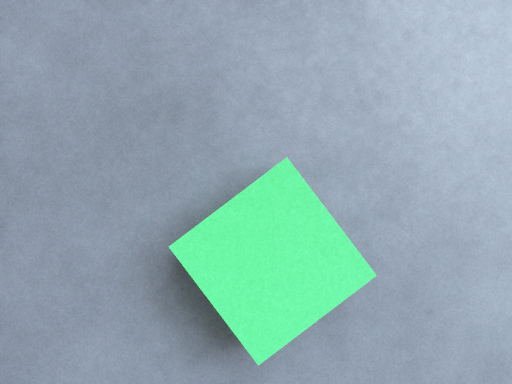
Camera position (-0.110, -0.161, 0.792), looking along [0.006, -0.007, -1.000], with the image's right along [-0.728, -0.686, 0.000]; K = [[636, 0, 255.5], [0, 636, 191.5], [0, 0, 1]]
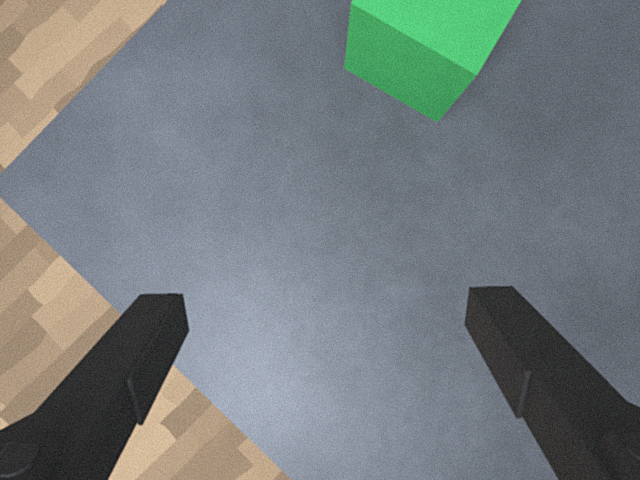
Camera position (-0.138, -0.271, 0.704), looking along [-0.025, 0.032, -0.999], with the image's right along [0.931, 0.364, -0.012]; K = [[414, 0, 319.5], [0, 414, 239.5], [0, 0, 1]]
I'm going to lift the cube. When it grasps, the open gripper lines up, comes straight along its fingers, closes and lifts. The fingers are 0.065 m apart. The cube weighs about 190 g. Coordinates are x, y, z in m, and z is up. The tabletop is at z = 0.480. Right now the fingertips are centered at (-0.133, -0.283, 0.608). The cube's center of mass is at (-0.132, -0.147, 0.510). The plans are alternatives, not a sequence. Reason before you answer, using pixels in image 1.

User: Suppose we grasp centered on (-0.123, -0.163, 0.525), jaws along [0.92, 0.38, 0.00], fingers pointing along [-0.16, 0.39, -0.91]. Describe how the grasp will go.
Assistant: Open fingertips: (210, 187) and (354, 241)
Their height above the table: 0.045 m
Way in: a finger hits the cube at (354, 249).
Answer: A finger hits the cube on the way in.

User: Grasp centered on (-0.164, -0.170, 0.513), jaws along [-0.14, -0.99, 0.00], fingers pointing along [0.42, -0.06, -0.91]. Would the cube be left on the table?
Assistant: Open fingertips: (303, 313) and (419, 220)
Their height above the table: 0.033 m
Way in: a finger hits the cube at (303, 322).
Answer: Yes
